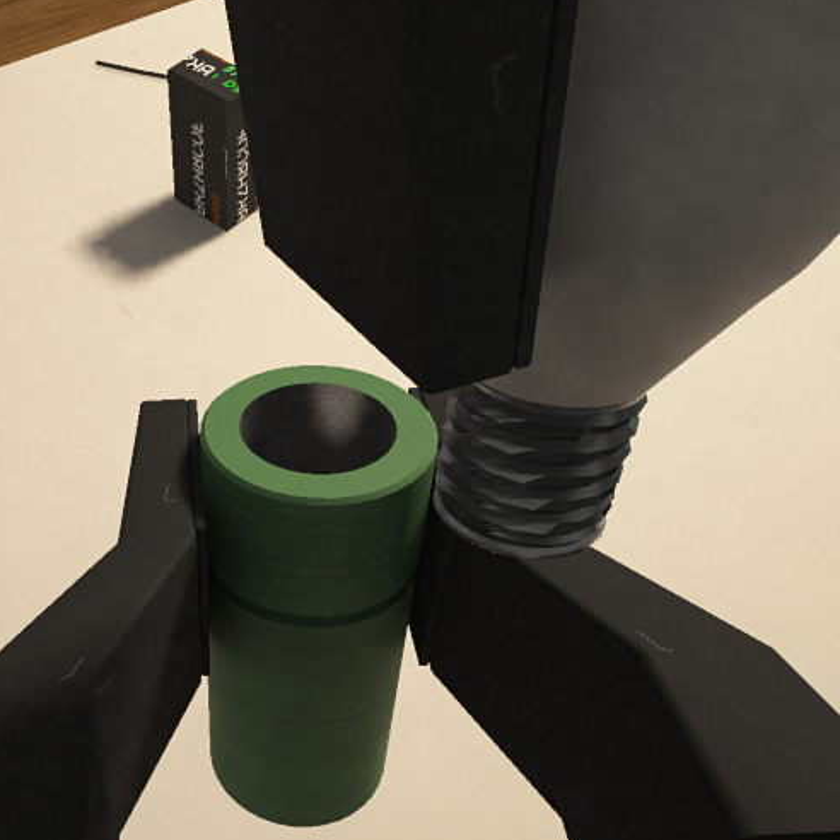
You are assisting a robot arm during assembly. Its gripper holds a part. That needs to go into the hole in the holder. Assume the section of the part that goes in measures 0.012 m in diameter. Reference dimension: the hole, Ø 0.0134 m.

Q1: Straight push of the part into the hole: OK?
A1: Not yet. Swing the part's tail end 4° to the near side, pivoting on its leading end. Shift the part 15.7 mm left and 11.3 mm to the far side. Then guide it straight in.
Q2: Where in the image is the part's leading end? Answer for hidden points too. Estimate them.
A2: (515,510)
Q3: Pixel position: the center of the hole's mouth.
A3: (317,425)
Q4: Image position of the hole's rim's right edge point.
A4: (396,435)
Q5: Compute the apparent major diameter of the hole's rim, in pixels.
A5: 158
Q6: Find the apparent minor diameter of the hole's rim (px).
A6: 91
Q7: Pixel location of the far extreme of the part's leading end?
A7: (514,467)
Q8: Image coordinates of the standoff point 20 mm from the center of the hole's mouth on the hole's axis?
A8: (331,199)
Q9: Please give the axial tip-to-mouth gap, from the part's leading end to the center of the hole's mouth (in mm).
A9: 2.8
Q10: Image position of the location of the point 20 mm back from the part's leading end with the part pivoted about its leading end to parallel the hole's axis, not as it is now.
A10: (579,248)
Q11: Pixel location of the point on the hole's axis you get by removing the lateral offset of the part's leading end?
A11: (319,398)
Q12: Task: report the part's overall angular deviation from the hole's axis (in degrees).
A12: 5
